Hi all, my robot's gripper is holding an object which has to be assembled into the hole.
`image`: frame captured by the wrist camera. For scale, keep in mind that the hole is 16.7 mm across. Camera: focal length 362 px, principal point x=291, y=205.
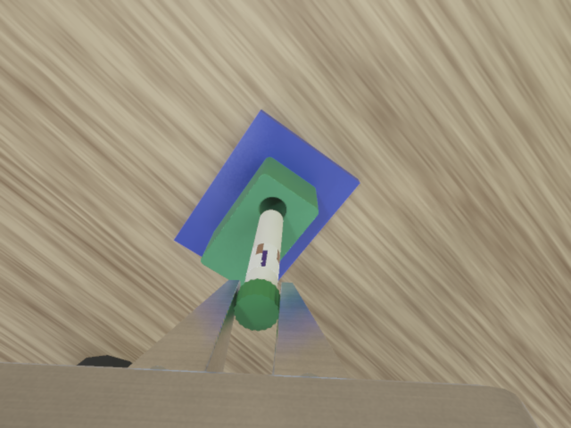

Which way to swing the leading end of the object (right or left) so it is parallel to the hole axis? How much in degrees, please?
Right, 0.2 degrees
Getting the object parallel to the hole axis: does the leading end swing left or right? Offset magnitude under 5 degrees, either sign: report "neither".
neither
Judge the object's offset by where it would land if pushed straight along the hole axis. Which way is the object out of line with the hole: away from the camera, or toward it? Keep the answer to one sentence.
It is out of line away from the camera.
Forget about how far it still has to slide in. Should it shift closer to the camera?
Yes
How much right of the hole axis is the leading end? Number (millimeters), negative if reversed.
0.2
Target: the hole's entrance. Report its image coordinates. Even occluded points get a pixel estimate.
x=272, y=210
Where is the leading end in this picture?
x=271, y=220
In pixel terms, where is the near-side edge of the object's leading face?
x=273, y=210
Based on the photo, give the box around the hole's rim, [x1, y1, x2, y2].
[258, 197, 286, 222]
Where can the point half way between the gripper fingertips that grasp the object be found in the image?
x=260, y=284
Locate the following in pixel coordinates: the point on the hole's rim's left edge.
x=259, y=207
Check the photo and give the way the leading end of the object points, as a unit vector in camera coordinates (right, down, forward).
[0.02, -0.38, 0.92]
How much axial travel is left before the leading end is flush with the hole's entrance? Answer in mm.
11.4 mm
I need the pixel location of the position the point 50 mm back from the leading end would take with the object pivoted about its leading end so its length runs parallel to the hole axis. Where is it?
x=263, y=266
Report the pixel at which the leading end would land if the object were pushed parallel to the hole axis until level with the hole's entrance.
x=272, y=212
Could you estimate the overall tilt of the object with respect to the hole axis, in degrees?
0.2 degrees
